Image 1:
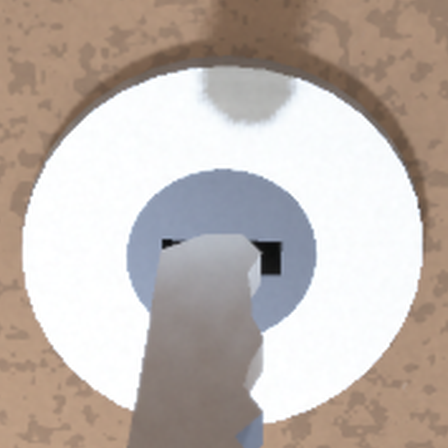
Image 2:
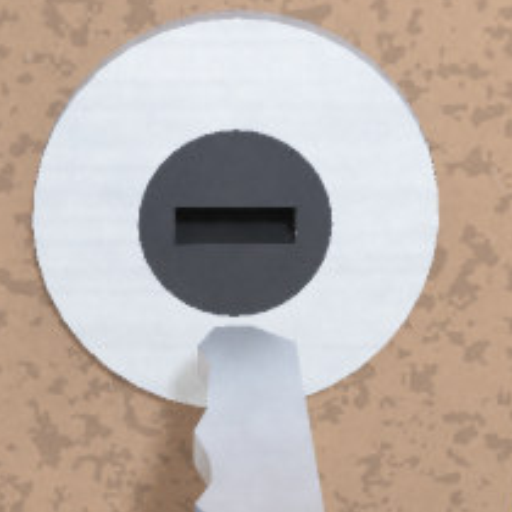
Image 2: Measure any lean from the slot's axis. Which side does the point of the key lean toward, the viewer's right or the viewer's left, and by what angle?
The viewer's left, 3°
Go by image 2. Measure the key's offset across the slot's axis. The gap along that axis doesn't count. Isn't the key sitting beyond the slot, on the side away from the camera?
Yes
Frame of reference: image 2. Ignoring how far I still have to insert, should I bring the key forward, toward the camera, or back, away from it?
I should bring it forward.
